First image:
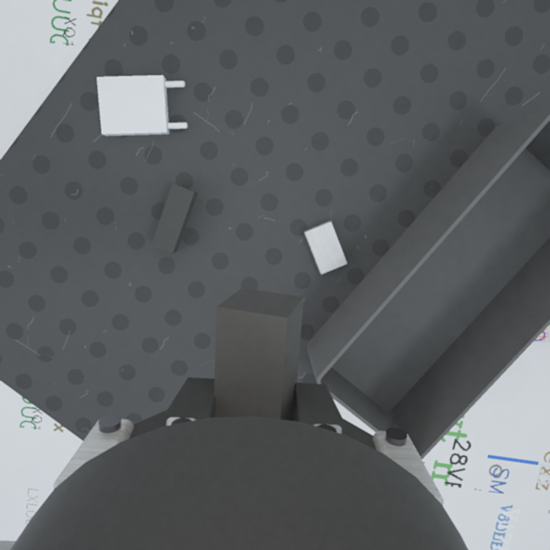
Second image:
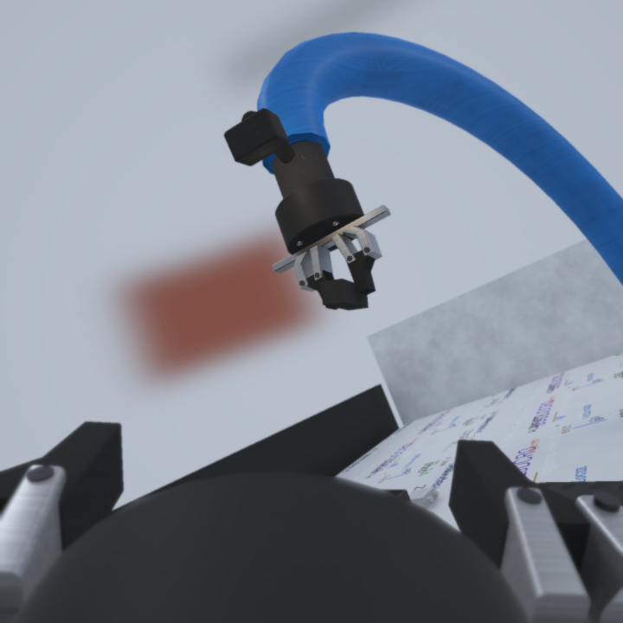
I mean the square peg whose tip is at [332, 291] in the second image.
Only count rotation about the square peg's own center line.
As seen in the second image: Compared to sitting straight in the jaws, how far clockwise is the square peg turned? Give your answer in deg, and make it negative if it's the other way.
+17
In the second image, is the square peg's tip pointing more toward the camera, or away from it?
toward
